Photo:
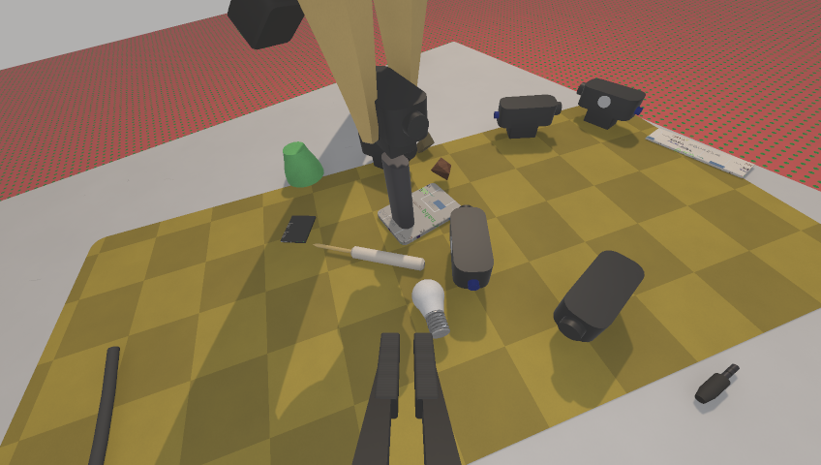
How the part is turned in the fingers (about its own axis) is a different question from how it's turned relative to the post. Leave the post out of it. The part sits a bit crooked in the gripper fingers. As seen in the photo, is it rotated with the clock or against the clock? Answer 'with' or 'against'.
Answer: with

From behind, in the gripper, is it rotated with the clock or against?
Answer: with

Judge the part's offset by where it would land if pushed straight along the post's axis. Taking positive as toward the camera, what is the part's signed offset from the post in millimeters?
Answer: +8.2 mm

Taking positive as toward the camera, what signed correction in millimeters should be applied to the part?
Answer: -8.2 mm
